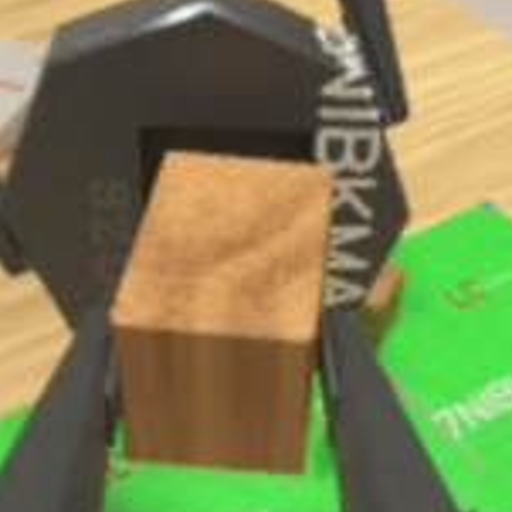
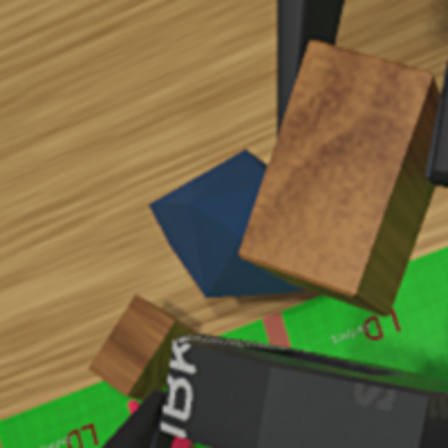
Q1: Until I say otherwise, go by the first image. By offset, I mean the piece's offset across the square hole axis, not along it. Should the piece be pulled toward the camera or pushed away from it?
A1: pushed
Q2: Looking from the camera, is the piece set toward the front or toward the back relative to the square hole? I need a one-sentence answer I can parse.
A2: It is set toward the front.
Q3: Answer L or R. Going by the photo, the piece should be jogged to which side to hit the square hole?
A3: L
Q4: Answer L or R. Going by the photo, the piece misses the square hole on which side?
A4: R
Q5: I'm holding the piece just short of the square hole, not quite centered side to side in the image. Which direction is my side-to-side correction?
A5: Leftward.
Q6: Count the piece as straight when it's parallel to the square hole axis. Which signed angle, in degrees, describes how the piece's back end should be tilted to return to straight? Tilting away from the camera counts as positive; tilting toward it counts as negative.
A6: -5°
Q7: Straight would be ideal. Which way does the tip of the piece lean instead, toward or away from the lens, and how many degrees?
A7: Toward the lens, 5°
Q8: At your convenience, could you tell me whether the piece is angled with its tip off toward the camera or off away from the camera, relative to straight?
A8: Toward
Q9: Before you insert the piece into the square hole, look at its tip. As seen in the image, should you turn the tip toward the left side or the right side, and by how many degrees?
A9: The left side, 8 degrees
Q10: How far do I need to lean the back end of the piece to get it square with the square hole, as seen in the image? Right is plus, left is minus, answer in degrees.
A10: 8°
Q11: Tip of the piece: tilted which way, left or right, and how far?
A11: 8° to the right
